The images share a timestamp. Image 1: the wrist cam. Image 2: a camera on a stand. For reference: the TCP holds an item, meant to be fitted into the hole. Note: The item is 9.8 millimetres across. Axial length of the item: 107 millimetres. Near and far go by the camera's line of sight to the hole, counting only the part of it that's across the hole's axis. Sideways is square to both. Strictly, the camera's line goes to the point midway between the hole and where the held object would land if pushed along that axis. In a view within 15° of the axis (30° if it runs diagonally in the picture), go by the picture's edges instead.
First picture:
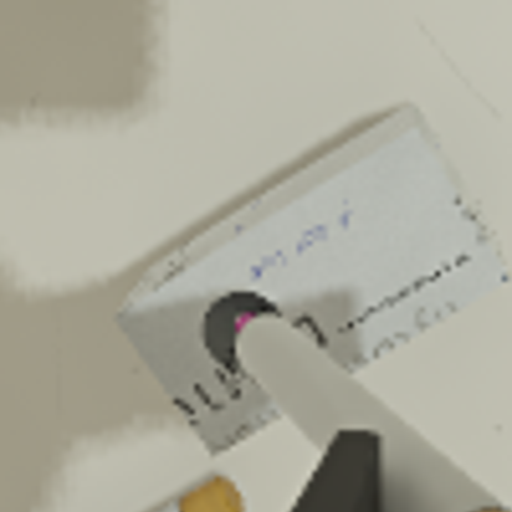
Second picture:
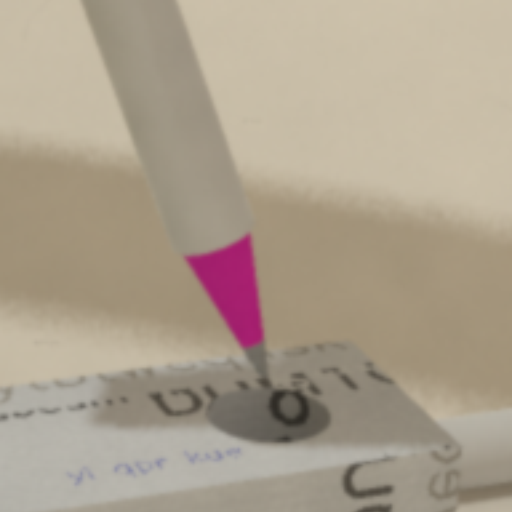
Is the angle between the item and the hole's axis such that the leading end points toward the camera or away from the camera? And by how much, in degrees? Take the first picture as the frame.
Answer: 11° away
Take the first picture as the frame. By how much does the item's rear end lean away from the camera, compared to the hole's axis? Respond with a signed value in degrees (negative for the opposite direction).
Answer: -11
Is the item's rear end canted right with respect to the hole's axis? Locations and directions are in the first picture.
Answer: yes
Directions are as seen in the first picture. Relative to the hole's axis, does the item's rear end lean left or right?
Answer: right
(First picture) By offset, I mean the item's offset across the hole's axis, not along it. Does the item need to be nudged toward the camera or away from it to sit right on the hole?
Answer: Away from it
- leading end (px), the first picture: (238, 317)
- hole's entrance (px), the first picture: (243, 332)
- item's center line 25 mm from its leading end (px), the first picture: (279, 357)
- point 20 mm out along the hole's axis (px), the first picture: (229, 371)
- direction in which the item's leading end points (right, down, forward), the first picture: [-0.45, -0.24, 0.86]
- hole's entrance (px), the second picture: (268, 414)
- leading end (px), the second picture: (264, 376)
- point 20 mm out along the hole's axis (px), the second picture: (278, 255)
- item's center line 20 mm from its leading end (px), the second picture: (208, 219)
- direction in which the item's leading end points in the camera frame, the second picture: [0.28, 0.88, 0.39]
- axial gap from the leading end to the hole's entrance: 7.2 mm
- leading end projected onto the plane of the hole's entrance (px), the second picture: (261, 433)
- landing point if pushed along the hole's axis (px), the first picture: (243, 304)
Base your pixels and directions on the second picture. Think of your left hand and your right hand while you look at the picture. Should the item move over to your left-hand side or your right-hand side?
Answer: It should move over to the right-hand side.
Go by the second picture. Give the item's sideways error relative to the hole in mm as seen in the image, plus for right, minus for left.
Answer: -0.7 mm
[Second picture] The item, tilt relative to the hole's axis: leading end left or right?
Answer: right
